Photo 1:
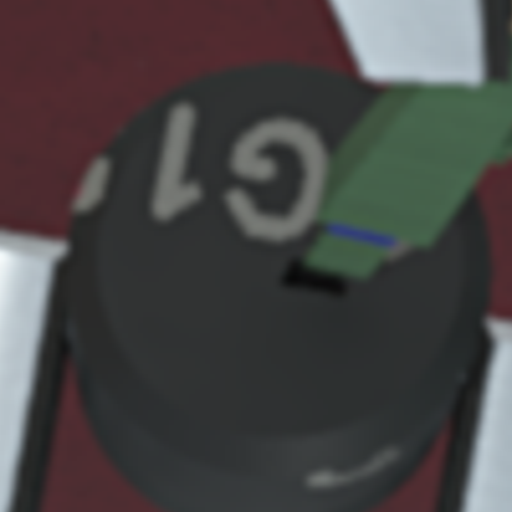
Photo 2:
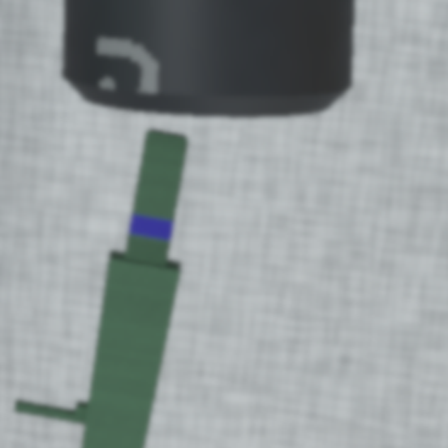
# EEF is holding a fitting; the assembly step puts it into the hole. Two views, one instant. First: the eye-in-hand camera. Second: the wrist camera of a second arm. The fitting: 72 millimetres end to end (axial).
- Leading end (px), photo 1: [337, 258]
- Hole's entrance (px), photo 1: [316, 275]
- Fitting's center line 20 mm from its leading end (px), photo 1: [403, 171]
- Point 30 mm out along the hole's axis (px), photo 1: [341, 142]
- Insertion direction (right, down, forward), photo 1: [-0.09, 0.33, 0.94]
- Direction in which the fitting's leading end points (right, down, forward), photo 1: [-0.23, 0.33, 0.92]
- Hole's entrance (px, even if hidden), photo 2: [180, 102]
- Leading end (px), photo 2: [167, 132]
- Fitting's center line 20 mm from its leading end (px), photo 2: [132, 331]
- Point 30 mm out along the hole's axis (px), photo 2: [169, 408]
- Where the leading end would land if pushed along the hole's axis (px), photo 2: [168, 101]
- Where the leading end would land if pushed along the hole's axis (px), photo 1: [334, 270]

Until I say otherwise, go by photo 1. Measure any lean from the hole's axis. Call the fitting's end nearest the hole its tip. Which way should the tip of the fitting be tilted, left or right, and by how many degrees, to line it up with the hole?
Right, 8 degrees

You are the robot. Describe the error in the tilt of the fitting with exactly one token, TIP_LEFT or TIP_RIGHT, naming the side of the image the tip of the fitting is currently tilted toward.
TIP_LEFT

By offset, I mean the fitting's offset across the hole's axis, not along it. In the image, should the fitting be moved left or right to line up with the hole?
Left

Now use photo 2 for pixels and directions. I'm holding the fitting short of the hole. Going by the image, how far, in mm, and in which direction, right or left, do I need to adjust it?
1 mm, right
